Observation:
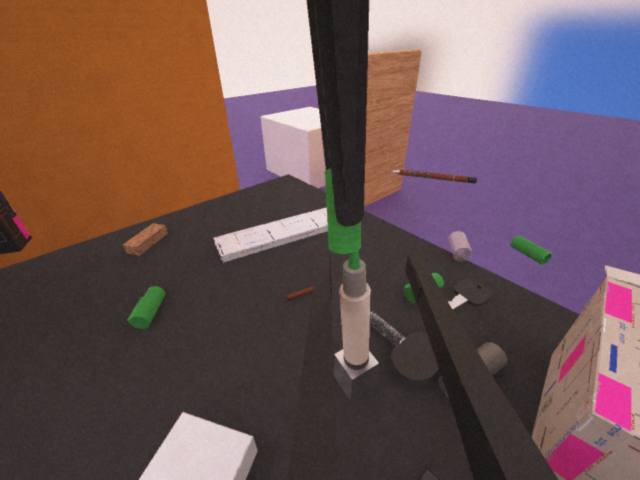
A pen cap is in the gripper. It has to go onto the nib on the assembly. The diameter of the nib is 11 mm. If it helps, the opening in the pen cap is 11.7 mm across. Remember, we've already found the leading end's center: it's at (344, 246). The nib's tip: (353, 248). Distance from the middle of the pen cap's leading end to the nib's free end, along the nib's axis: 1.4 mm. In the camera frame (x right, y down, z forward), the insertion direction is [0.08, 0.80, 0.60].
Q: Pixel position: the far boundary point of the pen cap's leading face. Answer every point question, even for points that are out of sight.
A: (344, 239)
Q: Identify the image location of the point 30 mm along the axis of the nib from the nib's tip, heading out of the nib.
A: (352, 184)
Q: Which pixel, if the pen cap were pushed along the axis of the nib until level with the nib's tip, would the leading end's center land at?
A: (344, 249)
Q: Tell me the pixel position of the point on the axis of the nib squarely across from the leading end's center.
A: (353, 245)
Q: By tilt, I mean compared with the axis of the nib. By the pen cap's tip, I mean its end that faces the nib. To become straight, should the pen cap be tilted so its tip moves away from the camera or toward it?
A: It should be tilted so its tip moves away from the camera.
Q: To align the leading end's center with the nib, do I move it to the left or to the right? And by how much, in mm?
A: 4 mm right
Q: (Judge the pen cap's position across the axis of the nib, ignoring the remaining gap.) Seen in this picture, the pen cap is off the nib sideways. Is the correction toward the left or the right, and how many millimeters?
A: Toward the right, 4 mm
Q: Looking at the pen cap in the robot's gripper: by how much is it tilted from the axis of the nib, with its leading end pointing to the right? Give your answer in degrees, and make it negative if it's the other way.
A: -1
